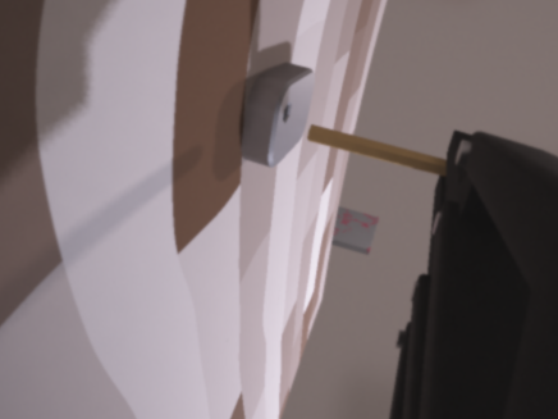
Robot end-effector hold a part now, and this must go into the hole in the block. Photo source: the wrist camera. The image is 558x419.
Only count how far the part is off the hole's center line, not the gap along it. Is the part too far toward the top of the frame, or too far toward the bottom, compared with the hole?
Too far toward the bottom
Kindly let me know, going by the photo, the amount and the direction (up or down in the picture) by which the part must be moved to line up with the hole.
Up, 3.9 mm
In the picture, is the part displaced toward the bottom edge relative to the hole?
Yes
